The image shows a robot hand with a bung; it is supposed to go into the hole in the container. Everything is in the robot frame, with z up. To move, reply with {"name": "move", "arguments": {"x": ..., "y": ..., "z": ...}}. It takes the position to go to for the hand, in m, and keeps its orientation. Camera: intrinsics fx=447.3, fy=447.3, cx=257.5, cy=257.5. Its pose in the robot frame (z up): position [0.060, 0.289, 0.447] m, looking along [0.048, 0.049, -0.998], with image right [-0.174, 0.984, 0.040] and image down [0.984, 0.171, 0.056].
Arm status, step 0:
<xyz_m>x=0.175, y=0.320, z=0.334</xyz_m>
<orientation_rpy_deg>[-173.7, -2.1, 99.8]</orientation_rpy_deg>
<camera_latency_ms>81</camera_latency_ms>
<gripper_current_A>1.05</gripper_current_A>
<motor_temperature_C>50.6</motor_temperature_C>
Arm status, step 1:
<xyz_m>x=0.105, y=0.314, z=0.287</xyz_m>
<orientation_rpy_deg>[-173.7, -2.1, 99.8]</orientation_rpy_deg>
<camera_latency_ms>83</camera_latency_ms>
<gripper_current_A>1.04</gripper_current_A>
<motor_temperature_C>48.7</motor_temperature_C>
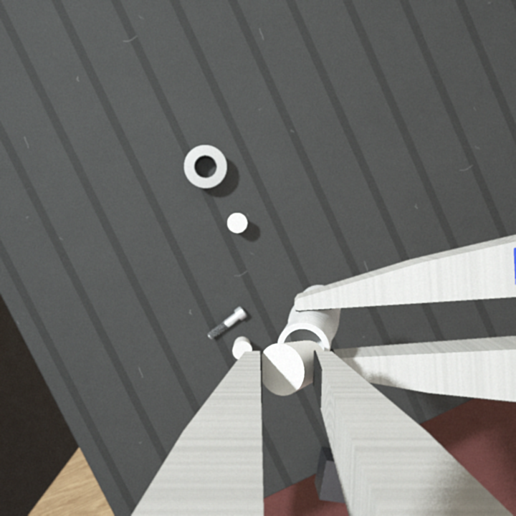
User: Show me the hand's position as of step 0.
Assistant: x=0.175, y=0.320, z=0.334
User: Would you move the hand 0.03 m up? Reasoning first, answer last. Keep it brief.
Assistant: Now at x=0.105, y=0.314, z=0.287
Move by x=0.000, y=0.000, z=0.030
x: 0.105 + 0.000 = 0.105
y: 0.314 + 0.000 = 0.314
z: 0.287 + 0.030 = 0.317
=> {"name": "move", "arguments": {"x": 0.105, "y": 0.314, "z": 0.317}}
